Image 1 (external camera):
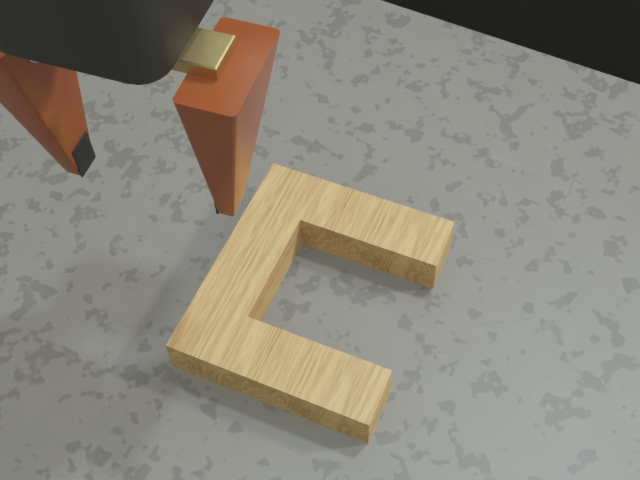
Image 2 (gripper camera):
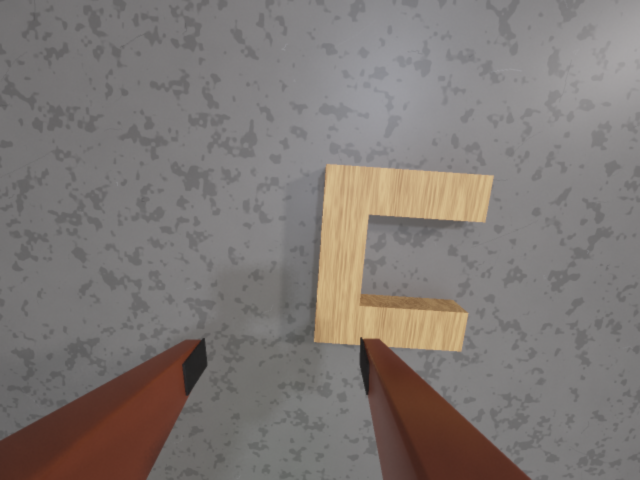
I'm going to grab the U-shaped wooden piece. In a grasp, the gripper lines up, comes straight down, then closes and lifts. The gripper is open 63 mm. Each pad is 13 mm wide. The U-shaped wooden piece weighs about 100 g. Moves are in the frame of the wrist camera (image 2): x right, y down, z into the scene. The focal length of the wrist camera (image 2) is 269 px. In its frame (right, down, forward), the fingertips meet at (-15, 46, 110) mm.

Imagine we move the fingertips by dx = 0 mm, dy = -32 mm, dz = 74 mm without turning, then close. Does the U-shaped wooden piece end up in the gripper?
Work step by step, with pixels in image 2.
Open fingertips: (252, 259) and (343, 259)
Their height above the table: 14 mm
Way in: a finger hits the U-shaped wooden piece at (345, 271).
Answer: No
